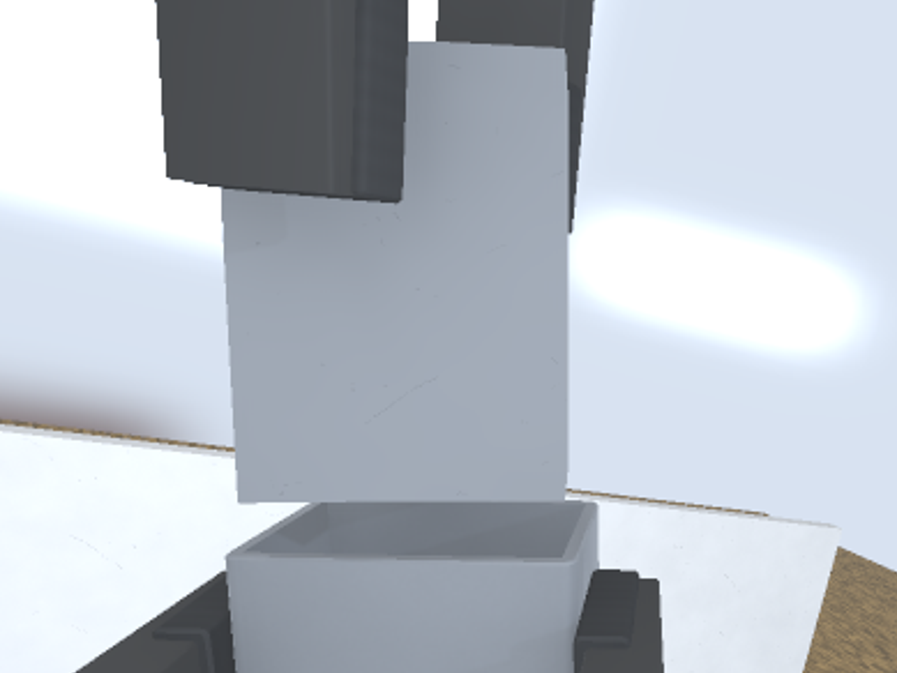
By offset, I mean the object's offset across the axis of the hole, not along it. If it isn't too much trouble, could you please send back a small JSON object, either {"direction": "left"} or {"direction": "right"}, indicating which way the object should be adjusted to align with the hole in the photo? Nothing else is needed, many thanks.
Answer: {"direction": "right"}
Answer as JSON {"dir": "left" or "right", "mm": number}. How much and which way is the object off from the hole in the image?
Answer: {"dir": "left", "mm": 1}
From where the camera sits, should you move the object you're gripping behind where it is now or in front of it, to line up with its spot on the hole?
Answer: Behind
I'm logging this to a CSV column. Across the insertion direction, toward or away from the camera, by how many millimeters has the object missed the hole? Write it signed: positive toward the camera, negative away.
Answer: 4
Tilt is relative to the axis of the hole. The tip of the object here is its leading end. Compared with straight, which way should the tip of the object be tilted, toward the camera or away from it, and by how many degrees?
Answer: Away from the camera, 2.9°
